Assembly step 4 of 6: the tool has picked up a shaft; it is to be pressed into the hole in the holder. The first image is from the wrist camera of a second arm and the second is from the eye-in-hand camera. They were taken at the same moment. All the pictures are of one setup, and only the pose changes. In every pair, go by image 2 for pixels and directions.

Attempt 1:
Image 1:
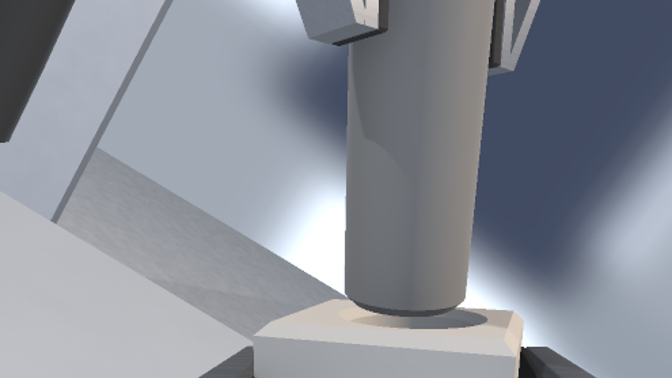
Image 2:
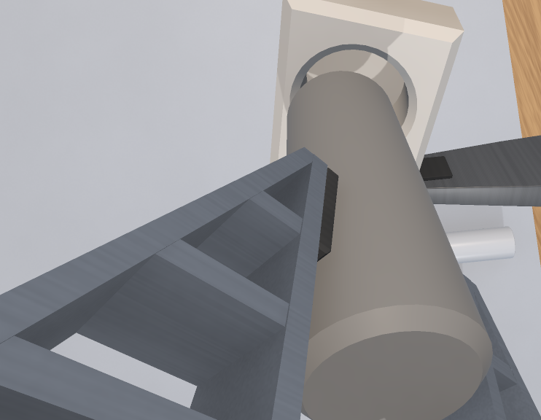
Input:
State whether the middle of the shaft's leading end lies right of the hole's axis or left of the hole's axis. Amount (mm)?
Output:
3.0 mm left
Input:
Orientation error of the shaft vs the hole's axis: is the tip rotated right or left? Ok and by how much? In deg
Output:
8° left
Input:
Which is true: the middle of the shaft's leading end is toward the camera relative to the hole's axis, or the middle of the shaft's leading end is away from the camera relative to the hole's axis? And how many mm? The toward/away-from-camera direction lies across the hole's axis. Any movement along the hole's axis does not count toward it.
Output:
2.3 mm away
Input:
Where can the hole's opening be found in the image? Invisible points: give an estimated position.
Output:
[353, 107]
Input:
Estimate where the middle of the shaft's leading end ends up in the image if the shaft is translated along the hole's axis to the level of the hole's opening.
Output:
[340, 114]

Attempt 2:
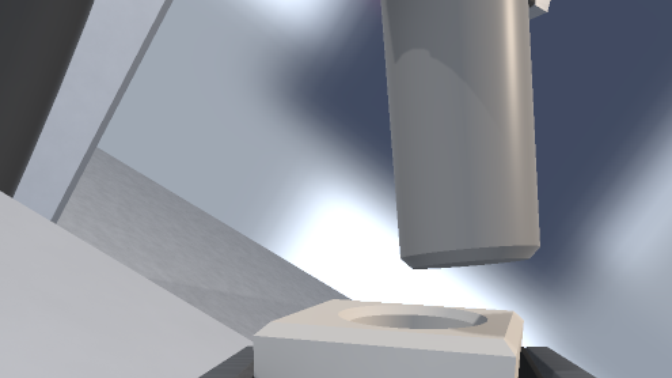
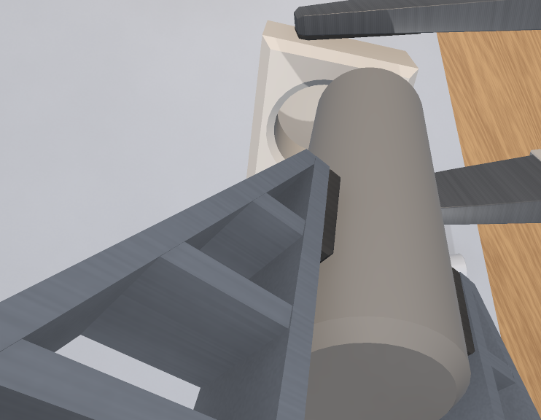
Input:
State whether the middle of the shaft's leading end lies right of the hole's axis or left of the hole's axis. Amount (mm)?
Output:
12.9 mm right
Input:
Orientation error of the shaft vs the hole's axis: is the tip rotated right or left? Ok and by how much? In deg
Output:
8° right
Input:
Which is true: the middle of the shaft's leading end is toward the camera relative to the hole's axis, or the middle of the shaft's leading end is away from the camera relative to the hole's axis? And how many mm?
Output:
8.4 mm toward
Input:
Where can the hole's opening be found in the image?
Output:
[324, 136]
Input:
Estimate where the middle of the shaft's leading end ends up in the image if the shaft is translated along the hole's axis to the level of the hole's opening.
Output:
[364, 99]

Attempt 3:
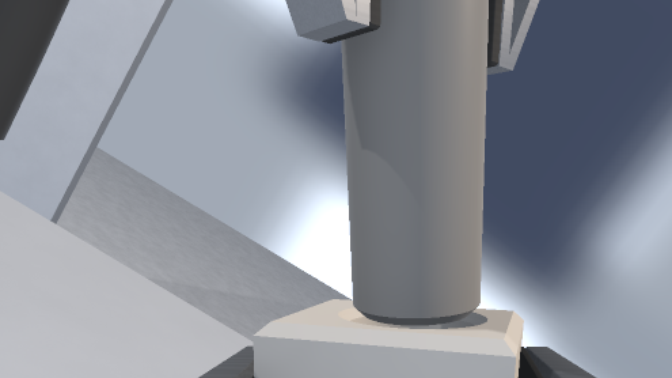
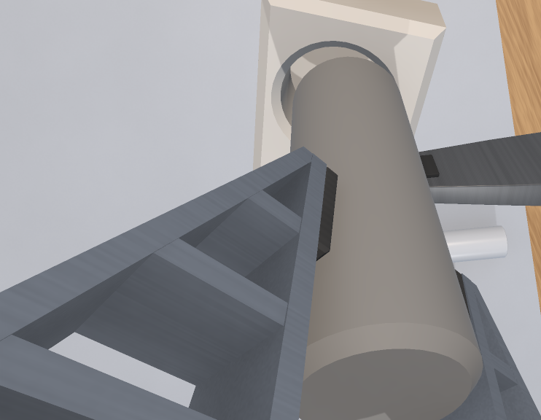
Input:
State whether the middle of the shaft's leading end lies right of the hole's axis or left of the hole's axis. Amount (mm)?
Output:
2.8 mm right
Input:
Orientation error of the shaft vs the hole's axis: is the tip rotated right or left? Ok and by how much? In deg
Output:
6° left
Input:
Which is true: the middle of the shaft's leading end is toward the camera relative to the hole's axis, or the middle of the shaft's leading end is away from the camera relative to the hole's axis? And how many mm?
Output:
1.2 mm toward
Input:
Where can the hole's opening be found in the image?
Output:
[335, 105]
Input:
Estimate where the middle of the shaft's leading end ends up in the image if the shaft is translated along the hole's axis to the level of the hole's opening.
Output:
[347, 102]
